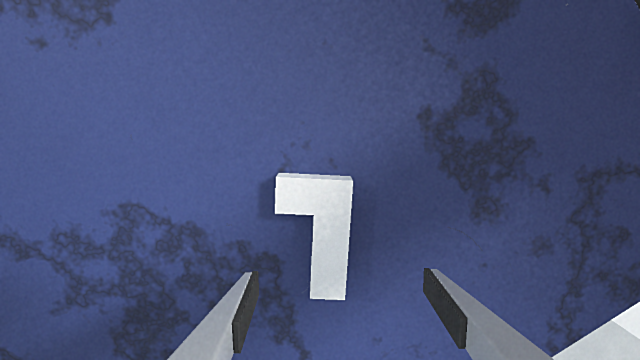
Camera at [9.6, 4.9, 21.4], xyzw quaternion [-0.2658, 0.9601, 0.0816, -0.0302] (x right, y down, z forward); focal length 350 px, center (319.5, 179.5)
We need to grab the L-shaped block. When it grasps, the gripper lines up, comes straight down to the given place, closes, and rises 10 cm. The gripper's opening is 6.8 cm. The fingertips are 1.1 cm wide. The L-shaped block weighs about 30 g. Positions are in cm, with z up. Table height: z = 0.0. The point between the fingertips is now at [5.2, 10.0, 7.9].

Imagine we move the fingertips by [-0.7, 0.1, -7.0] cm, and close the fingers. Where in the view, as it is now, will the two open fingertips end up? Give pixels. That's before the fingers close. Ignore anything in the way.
[286, 237] and [396, 235]

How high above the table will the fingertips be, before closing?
0.9 cm

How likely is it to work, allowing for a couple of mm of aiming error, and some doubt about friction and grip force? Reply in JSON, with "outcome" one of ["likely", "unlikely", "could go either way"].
{"outcome": "likely"}

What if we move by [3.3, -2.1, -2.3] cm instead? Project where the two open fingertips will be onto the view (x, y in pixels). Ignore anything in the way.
[226, 188] and [374, 186]

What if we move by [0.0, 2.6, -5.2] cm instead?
[250, 277] and [369, 275]

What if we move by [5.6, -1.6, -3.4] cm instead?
[185, 168] and [324, 167]

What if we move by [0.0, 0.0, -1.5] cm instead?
[264, 267] and [413, 264]

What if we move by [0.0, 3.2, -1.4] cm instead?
[230, 323] and [375, 320]

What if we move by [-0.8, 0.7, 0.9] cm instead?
[264, 316] and [436, 313]
